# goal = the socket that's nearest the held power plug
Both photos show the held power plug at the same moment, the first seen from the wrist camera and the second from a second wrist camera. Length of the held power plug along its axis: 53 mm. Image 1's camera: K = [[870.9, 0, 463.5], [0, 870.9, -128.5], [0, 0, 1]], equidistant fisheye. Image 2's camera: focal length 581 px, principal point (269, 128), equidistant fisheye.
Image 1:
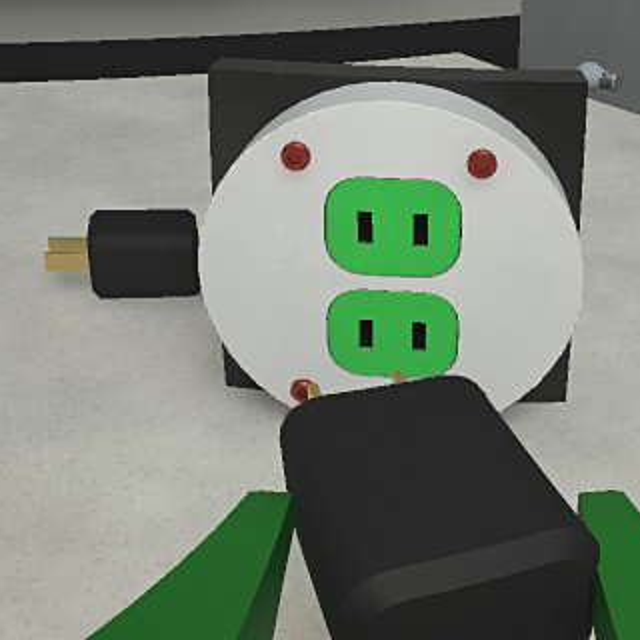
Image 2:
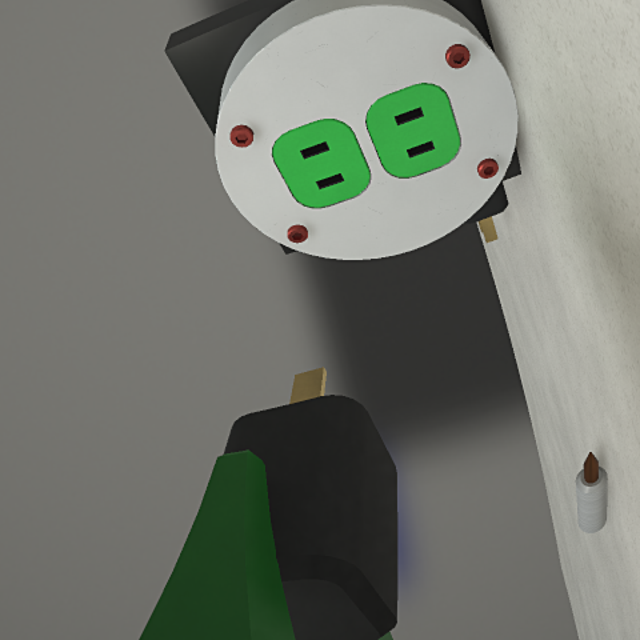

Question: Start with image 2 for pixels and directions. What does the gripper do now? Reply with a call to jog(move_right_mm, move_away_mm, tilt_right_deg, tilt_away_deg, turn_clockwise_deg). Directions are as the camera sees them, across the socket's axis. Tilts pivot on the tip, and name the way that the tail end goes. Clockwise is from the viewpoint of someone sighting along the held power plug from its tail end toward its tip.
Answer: jog(4.9, -1.7, 6, 19, 2)
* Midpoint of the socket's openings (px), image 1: (392, 228)
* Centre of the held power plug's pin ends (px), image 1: (355, 392)
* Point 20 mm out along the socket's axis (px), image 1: (385, 266)
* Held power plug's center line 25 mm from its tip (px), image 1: (403, 492)
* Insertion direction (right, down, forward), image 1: [0.00, 0.00, 1.00]
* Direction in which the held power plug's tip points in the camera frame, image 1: [-0.34, 0.00, 0.94]
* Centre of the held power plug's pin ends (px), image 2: (322, 394)
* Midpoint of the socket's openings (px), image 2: (322, 166)
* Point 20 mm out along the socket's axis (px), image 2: (327, 210)
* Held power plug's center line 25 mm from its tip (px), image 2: (311, 484)
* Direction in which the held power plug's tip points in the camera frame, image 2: [0.15, -0.26, 0.95]
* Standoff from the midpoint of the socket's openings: 7.57 cm
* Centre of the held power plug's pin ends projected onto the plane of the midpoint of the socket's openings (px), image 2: (306, 172)
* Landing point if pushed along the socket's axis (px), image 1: (391, 208)
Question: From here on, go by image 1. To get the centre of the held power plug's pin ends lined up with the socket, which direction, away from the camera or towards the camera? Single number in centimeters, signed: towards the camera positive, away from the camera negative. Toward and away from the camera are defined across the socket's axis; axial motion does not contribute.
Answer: -0.51
